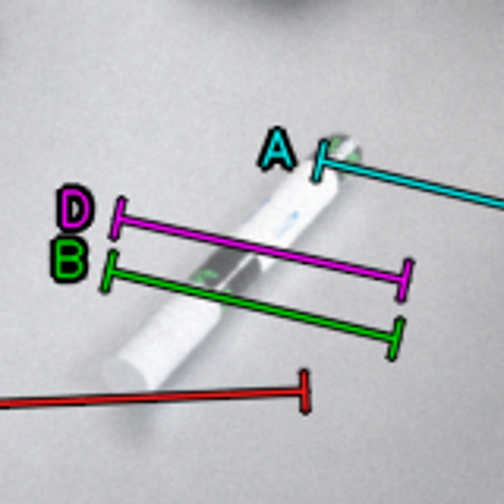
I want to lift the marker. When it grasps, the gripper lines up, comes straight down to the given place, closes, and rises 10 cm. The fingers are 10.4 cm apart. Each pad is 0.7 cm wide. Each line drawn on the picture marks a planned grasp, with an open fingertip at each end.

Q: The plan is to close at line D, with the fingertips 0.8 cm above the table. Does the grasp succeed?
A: Yes.
